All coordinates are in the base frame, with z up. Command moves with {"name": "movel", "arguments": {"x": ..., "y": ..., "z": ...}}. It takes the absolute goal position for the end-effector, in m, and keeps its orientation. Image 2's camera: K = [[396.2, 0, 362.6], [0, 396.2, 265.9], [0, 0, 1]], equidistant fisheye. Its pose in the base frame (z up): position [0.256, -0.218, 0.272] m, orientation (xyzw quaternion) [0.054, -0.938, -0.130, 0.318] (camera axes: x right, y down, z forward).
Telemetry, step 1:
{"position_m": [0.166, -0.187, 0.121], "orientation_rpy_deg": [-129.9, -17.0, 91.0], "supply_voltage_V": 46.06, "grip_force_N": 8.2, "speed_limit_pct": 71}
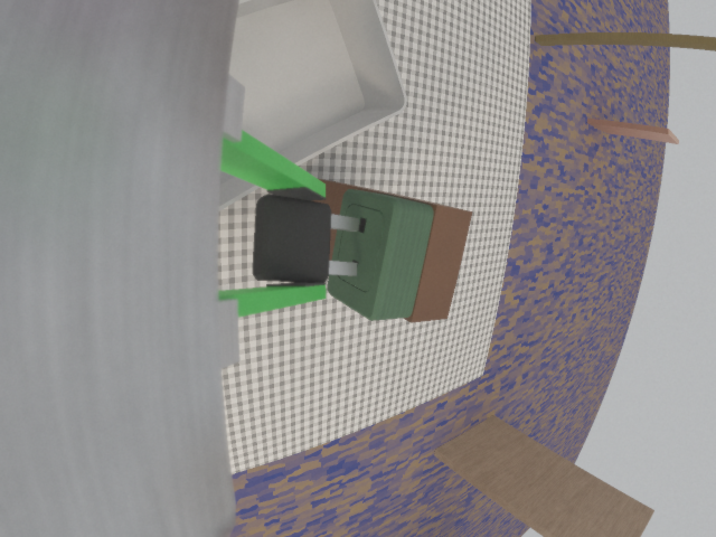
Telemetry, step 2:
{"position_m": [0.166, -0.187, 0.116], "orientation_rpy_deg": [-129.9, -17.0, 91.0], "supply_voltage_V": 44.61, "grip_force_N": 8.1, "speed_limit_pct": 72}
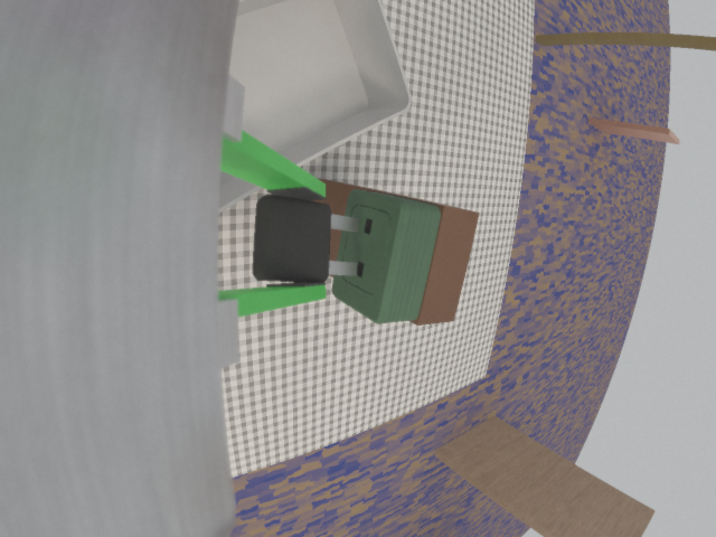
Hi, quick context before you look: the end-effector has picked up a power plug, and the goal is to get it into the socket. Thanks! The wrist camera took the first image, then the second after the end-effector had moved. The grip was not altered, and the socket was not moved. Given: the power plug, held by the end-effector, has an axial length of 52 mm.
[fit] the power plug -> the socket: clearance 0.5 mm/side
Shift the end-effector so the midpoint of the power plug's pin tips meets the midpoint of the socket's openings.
{"name": "movel", "arguments": {"x": 0.163, "y": -0.187, "z": 0.119}}

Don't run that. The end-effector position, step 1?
[0.166, -0.187, 0.121]
